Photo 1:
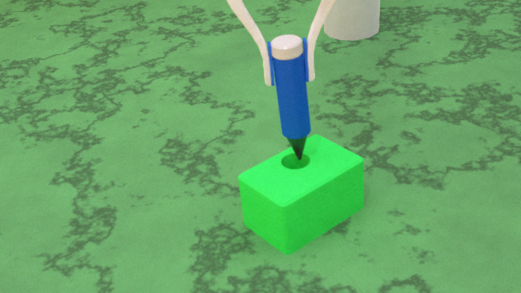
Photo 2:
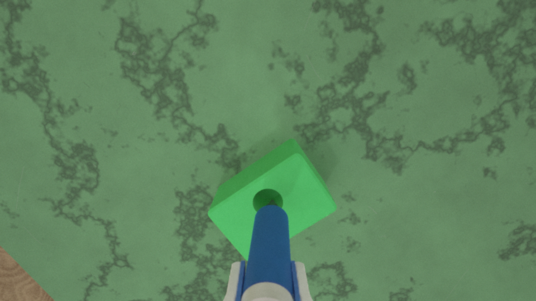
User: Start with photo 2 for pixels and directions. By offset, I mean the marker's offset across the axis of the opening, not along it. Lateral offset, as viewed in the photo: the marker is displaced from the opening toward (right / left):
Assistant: Right
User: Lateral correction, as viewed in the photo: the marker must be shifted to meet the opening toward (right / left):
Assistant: Left
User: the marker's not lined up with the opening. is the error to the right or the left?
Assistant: to the right
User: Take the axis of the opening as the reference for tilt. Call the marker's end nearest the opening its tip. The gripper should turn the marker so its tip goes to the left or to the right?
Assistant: So the tip goes to the left.
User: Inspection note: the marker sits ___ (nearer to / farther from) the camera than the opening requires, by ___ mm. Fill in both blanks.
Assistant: Nearer to, 1.1 mm
